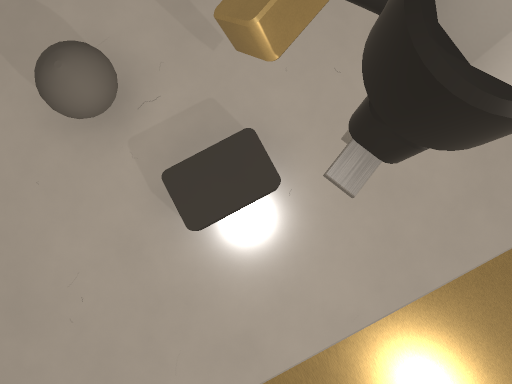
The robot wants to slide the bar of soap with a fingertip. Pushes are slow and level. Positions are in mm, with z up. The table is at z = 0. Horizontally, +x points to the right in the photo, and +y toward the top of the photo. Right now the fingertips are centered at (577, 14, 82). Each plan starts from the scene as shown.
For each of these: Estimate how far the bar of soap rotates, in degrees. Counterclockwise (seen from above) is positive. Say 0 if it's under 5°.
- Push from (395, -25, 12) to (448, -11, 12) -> 0
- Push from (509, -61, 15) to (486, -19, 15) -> 0
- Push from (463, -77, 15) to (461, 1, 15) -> -46
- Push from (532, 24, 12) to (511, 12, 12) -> 0
